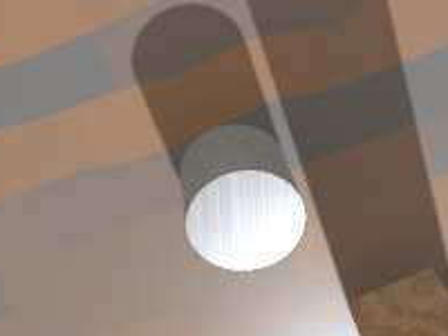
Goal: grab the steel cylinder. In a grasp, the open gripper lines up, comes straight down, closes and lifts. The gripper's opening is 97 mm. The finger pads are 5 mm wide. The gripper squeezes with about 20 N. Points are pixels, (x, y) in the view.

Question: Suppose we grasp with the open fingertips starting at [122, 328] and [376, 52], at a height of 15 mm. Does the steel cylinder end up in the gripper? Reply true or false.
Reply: true
